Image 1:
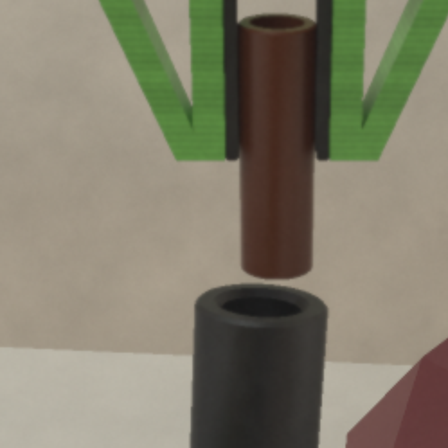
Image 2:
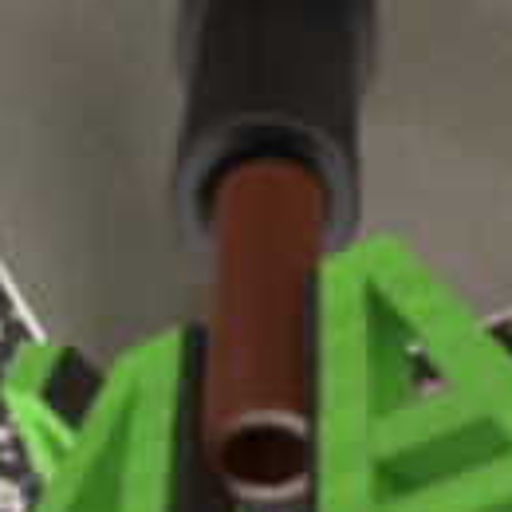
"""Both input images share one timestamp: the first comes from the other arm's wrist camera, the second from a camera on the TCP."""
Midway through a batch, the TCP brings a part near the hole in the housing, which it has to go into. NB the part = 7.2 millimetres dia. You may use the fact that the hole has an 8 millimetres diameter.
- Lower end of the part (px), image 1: (276, 264)
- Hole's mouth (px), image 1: (262, 302)
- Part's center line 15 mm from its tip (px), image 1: (276, 119)
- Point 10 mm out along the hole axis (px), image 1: (267, 203)
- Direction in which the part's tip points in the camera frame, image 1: [-0.02, 0.88, 0.47]
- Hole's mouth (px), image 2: (264, 205)
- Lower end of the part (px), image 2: (269, 204)
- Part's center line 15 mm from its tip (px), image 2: (267, 350)
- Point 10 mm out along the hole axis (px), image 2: (258, 275)
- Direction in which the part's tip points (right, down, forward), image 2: [0.02, -0.65, 0.76]
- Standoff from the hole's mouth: 3.5 mm
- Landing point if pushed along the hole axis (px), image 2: (270, 181)
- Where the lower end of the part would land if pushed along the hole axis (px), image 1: (274, 298)
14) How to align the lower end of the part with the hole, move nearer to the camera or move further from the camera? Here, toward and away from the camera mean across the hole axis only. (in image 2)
Further
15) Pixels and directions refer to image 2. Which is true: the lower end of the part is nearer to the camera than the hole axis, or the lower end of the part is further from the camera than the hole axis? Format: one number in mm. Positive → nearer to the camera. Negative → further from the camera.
1.8
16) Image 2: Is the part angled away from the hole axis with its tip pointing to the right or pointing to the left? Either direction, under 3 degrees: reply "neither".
neither
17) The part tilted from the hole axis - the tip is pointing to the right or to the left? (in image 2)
Left
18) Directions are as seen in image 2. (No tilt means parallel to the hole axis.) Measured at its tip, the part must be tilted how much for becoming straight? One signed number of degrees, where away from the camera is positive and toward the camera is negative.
+9°
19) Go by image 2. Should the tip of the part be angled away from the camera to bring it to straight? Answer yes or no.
yes
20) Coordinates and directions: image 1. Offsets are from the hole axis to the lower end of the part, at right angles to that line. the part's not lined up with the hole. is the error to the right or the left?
to the right
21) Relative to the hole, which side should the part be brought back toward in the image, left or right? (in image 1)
Left
